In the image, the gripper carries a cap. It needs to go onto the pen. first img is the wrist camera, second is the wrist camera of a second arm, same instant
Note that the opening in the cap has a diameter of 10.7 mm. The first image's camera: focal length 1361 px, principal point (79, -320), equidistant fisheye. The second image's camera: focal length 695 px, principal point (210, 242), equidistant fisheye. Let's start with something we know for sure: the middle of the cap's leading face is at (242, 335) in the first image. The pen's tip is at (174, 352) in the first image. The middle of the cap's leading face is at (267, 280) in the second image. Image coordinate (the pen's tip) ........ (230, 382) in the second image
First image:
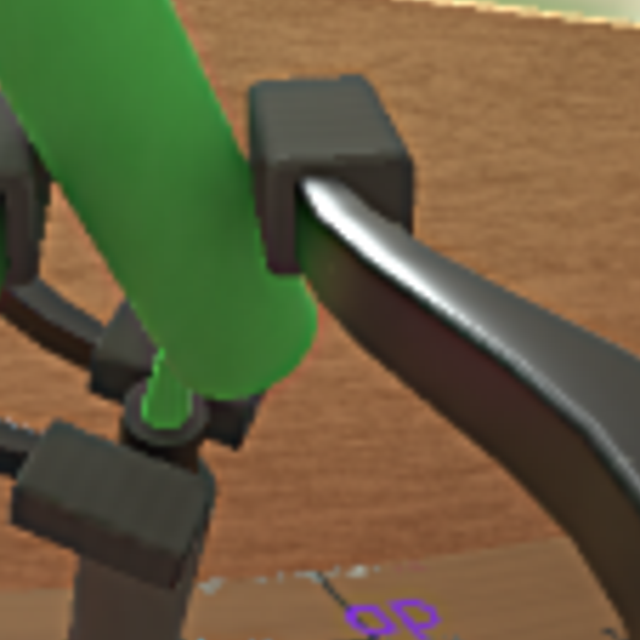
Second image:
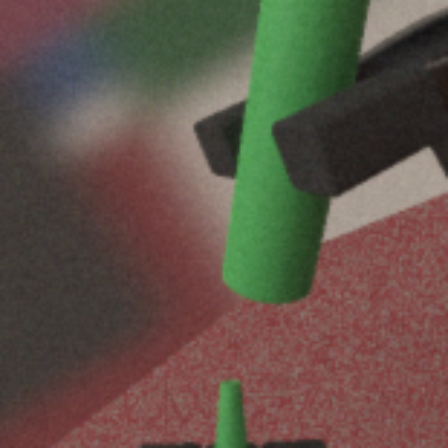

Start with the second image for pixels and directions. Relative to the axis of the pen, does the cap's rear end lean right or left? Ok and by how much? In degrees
9° right
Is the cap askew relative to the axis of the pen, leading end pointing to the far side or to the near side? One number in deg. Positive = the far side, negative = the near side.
23
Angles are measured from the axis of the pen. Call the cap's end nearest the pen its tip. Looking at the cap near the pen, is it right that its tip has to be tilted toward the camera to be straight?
Yes
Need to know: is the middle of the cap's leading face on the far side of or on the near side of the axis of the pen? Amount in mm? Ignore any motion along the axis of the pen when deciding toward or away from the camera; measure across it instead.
7.5 mm to the far side
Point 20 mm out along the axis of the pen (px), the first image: (196, 221)
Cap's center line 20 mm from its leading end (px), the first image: (165, 193)
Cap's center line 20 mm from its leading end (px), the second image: (289, 157)
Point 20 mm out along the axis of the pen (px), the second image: (227, 244)
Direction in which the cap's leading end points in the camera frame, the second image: [-0.12, 0.88, 0.47]
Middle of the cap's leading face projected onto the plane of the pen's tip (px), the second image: (268, 368)
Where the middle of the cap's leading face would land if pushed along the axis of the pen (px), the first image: (223, 420)
